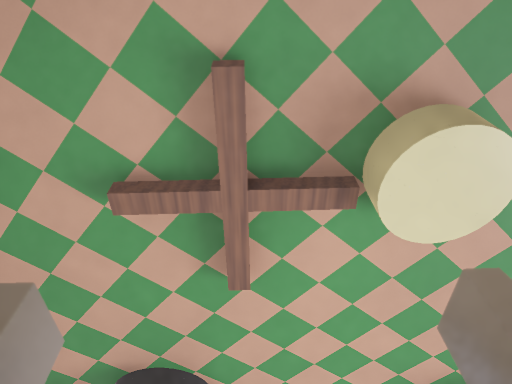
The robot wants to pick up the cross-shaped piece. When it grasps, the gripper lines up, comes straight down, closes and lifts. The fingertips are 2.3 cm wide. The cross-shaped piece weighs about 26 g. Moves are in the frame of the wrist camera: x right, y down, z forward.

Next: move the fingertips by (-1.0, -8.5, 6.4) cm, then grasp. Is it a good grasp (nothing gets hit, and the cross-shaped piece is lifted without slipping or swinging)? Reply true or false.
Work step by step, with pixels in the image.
Open fingertips: (116, 62) and (344, 58)
Their height above the table: 0.9 cm
Way in: clear.
The fingers overlap it by 0.3 cm from their tips.
Width at the pads: 1.3 cm
Once gripped, the pads press on it head-on.
Weight: about 26 g
Center of mass: (234, 195), 6.6 cm horizontally from the middle of where it's gripped
The pads can hold that.
Answer: true
